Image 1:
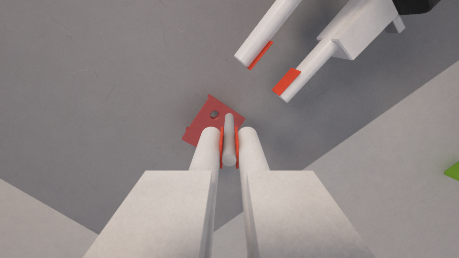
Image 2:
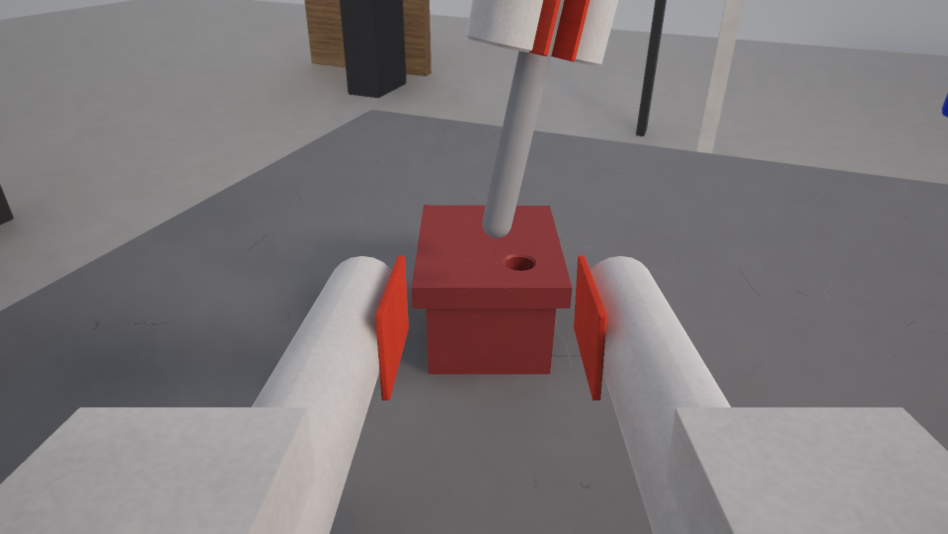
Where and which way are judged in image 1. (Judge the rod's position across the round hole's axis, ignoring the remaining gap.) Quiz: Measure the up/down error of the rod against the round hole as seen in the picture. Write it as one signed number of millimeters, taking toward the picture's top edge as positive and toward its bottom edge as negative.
+2.1 mm

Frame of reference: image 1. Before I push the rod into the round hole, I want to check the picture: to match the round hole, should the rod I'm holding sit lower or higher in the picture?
lower

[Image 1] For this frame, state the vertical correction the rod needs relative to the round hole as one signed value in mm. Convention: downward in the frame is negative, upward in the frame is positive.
-2.1 mm

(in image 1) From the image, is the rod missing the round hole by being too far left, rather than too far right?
No

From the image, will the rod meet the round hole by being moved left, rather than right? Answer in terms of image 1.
Yes

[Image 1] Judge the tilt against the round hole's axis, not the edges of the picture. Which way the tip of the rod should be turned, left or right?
It should be turned to the left.
